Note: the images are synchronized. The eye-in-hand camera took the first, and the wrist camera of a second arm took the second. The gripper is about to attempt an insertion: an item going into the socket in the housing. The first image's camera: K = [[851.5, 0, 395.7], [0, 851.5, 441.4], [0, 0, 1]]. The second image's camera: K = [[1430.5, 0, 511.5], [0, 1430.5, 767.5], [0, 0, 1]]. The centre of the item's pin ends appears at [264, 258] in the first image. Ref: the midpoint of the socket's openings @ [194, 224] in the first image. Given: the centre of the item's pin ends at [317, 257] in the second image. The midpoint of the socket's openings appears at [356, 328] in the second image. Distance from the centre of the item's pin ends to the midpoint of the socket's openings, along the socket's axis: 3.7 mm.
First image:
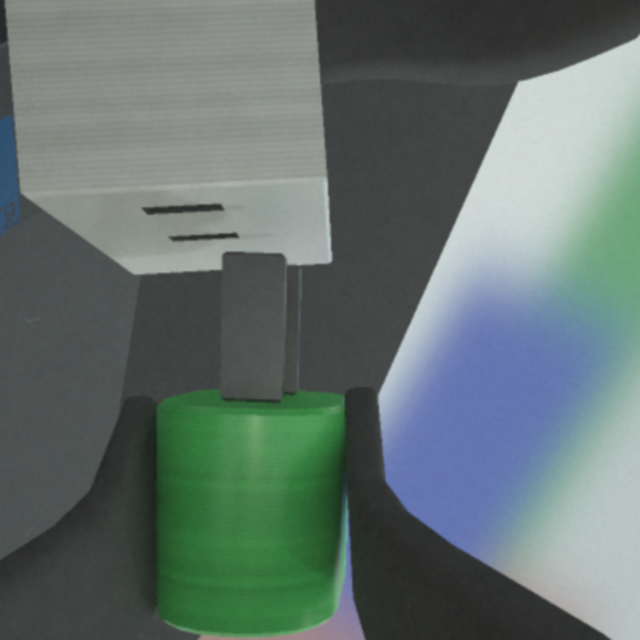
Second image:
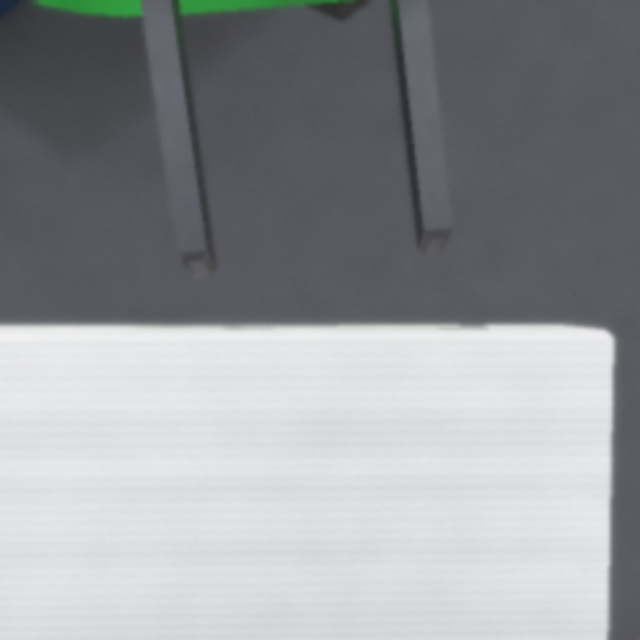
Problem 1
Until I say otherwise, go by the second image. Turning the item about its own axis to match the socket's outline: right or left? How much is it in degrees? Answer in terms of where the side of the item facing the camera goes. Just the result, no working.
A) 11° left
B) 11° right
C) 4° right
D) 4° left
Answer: D
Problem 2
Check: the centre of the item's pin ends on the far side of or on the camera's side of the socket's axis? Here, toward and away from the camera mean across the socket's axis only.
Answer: camera's side
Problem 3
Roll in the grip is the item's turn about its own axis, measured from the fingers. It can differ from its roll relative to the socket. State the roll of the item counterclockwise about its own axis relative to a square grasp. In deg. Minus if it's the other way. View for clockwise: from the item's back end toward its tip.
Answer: 3
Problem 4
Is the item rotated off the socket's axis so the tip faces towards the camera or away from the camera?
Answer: towards
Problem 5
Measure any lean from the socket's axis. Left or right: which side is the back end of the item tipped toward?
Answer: Left
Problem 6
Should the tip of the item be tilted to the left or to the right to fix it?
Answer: The tip should be tilted to the left.
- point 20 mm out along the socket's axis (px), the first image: [209, 413]
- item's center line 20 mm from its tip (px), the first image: [261, 442]
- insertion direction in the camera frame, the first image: [-0.07, -1.00, -0.03]
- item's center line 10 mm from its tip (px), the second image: [292, 57]
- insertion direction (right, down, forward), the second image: [0.00, 0.95, 0.31]
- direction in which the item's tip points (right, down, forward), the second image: [0.10, 0.97, 0.21]
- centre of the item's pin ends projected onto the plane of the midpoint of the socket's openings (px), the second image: [320, 329]
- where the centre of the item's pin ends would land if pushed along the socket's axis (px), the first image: [262, 223]
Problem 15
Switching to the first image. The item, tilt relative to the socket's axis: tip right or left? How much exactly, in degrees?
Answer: 5° right
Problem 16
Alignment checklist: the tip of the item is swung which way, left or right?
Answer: right
